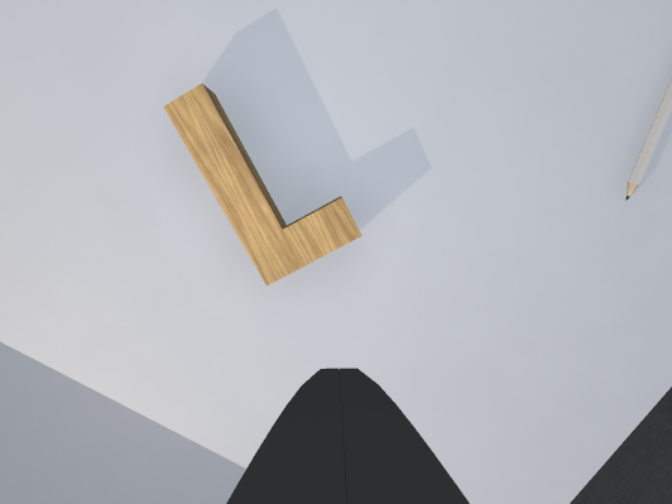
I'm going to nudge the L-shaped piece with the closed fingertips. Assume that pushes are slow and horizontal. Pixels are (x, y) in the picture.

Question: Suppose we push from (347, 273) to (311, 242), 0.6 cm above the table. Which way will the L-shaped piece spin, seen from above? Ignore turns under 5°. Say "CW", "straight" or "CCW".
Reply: straight
